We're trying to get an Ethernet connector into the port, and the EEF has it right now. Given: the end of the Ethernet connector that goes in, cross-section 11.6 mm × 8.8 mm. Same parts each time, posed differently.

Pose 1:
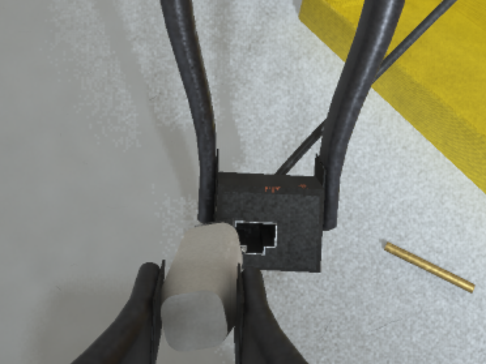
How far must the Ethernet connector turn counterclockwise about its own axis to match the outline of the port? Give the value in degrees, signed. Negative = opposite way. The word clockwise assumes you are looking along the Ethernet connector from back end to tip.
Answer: -14.8

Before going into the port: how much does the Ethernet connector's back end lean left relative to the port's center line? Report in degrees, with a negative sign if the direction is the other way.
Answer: 4.9

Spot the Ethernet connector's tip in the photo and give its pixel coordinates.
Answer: (216, 232)

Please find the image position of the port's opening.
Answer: (255, 234)

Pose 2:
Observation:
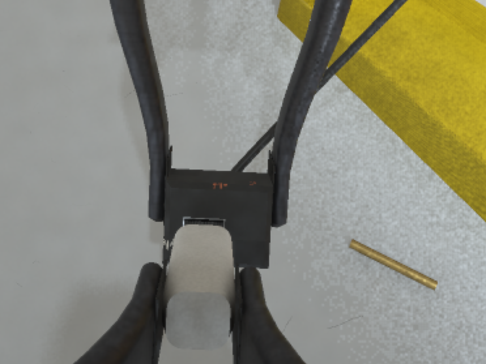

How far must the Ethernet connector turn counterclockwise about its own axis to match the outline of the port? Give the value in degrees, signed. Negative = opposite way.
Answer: 0.0

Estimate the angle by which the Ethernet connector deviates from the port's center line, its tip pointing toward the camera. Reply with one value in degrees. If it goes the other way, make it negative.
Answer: 0.0

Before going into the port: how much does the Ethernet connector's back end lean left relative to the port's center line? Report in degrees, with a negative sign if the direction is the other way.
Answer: 0.0

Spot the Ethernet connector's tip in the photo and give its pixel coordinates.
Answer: (203, 232)

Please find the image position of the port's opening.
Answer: (203, 230)
